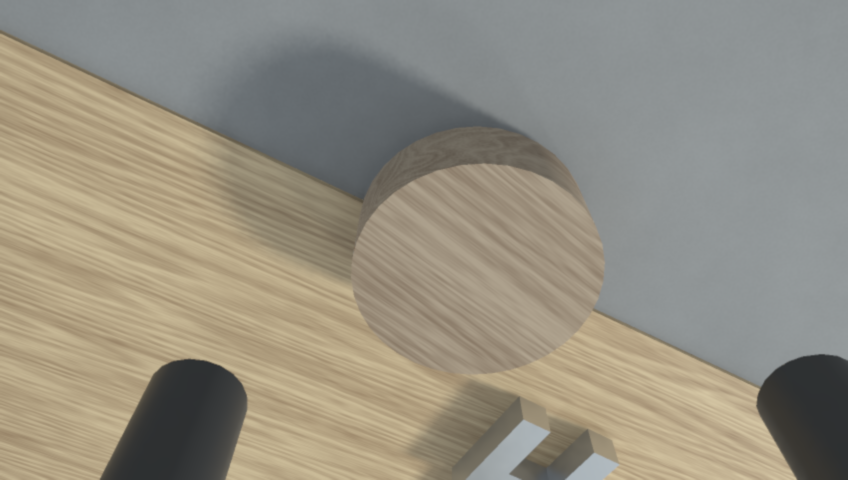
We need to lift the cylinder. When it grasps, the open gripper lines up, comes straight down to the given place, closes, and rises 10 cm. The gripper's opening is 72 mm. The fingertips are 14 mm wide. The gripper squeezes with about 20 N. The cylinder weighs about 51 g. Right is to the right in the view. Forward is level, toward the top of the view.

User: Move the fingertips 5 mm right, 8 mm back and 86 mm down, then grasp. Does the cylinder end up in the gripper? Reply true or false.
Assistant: false

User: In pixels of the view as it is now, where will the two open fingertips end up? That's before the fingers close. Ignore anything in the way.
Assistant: (347, 179) and (625, 177)

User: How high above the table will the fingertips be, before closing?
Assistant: 15 mm
